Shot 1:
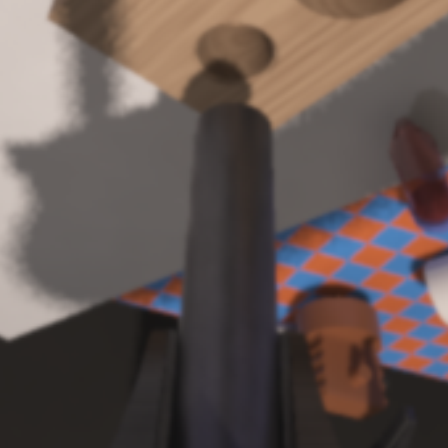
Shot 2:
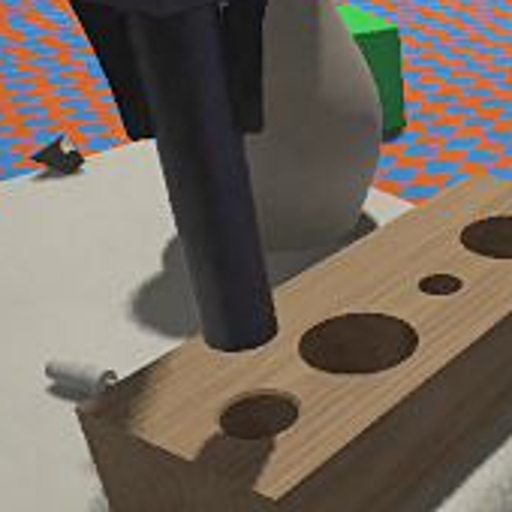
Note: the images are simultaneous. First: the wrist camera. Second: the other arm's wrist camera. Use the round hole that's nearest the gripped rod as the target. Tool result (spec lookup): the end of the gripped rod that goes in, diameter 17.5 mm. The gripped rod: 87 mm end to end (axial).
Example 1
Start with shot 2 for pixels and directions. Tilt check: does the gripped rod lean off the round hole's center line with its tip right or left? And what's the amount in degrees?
0 degrees
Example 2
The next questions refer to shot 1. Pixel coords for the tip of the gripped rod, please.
[233, 128]
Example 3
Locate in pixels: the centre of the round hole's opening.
[235, 55]
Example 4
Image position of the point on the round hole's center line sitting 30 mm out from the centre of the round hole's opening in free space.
[233, 149]
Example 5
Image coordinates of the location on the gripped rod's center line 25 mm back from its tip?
[231, 225]
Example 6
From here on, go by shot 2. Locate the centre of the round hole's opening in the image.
[258, 413]
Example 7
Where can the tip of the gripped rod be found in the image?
[240, 332]
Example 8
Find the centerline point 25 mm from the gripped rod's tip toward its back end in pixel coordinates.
[220, 235]
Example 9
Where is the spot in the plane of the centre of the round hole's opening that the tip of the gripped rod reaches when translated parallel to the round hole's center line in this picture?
[258, 413]
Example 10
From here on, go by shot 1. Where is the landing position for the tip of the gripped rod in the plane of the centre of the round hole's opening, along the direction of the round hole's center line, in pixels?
[235, 56]
